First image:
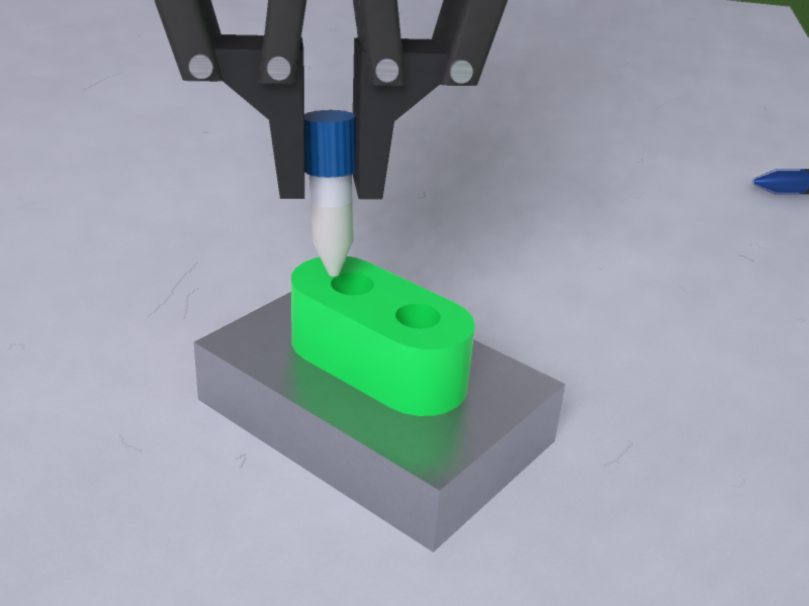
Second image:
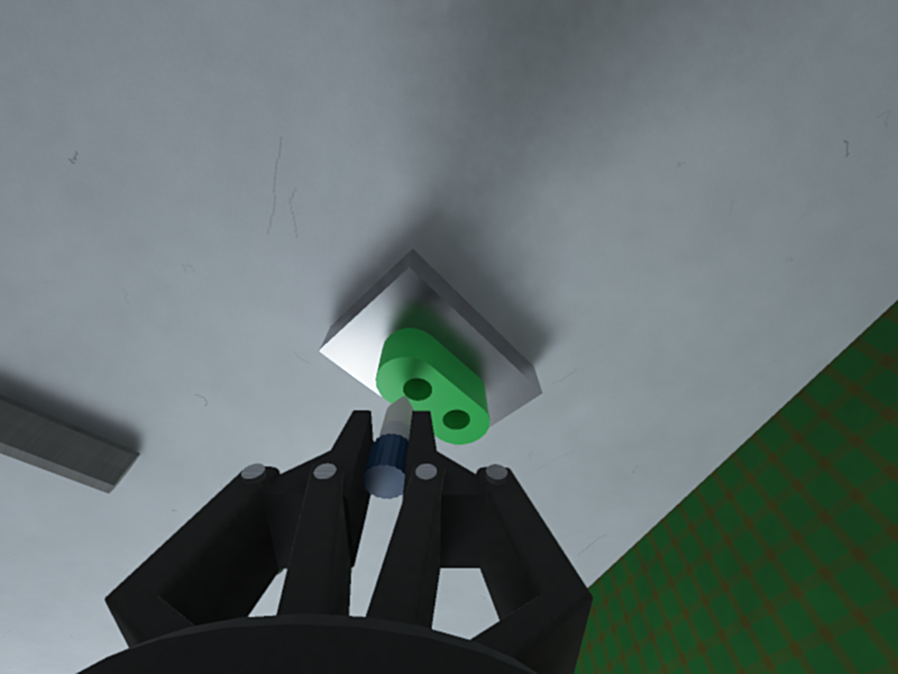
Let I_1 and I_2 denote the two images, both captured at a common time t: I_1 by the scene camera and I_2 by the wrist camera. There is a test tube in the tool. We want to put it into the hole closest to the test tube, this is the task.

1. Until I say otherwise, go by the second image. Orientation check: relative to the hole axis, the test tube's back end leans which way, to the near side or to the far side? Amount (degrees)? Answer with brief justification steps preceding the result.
Tip at (404, 398)
30 mm back along its center line: (389, 461)
If it were straight, that would be at (395, 471)
The difference has a component of 8.9 px to the near side
At about 2.4 px/mm, that's 8.9 / 2.4 = 3.7 mm
Its back end leans asin(3.7 / 30) = 7° that way, so its tip points to the far side
=> near side, 7°

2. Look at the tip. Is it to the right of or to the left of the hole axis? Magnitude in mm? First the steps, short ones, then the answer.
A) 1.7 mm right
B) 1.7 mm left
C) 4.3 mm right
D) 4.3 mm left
Tip at (404, 398), hole at (417, 389)
Gap along the axis ≈ 3.4 mm
Pushed straight in, it lands at (404, 392)
Its miss has a component of 12.4 px left
Scale that way ≈ 2.88 px/mm
Offset = 12.4 / 2.88 = 4.3 mm
=> D

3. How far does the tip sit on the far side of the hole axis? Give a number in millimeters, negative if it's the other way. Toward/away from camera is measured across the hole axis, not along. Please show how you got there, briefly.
The second image: tip at (404, 398), hole at (417, 389)
The first image: tip at (334, 274), hole at (352, 283)
Let g be the gap along the axis, d the offset away from the second image's camera, and s the offset to the right in the second image
s ≈ -4.3 mm
In the second image it looks 3.5 mm out along the axis: 0.65 g + 0.76 d + 0.02 s = 3.5
In the first image it looks 2.1 mm out along the axis: 0.86 g - 0.52 d - 0.02 s = 2.1
Solving: g = 3.4 mm, d = 1.8 mm
=> 1.8

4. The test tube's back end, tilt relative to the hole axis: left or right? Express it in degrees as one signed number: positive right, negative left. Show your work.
Tip at (404, 398)
30 mm back along its center line: (389, 461)
If it were straight, that would be at (395, 471)
The difference has a component of 6.1 px left
At about 3.65 px/mm, that's 6.1 / 3.65 = 1.7 mm
Its back end leans asin(1.7 / 30) = 3° that way, so its tip points right
=> -3
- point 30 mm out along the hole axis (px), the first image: (355, 167)
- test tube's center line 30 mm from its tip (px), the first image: (329, 149)
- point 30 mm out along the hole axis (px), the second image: (411, 458)
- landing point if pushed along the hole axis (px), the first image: (333, 286)

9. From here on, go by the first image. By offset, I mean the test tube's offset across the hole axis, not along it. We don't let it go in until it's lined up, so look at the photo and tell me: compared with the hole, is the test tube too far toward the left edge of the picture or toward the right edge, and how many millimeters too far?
Toward the left edge, 4.4 mm

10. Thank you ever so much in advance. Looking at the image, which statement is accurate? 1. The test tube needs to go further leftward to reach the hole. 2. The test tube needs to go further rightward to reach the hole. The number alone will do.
2

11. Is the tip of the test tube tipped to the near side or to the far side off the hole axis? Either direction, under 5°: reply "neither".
near side

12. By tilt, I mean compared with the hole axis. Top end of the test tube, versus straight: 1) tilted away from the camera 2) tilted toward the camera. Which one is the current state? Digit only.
1
